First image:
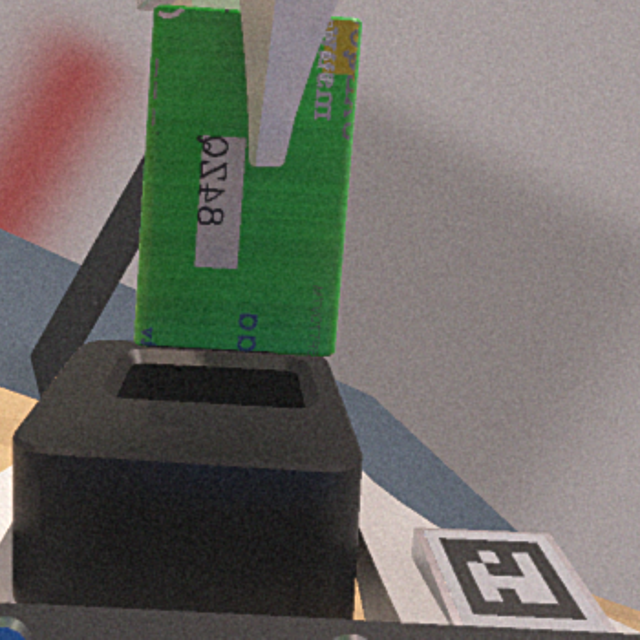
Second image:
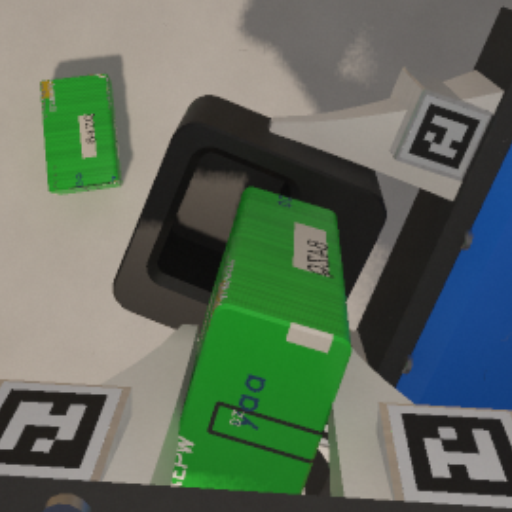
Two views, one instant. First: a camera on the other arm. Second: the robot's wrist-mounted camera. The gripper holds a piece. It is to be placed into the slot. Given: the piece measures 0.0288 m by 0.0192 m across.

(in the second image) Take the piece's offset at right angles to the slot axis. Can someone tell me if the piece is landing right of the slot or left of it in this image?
It's landing right of it.
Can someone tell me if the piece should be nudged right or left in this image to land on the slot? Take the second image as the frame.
It should be nudged left.
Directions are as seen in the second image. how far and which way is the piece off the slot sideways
11 mm right
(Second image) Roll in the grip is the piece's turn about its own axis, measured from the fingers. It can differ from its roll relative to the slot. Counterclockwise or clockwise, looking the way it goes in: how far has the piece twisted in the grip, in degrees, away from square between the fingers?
clockwise, 14 degrees
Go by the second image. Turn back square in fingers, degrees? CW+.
-14°
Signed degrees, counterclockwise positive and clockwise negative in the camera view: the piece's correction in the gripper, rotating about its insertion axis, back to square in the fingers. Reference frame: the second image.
14°
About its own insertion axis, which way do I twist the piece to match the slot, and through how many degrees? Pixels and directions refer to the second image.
Clockwise, through 6 degrees.
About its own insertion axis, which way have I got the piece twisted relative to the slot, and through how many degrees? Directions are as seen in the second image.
Counterclockwise, through 6 degrees.
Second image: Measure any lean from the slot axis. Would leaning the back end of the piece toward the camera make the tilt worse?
Yes
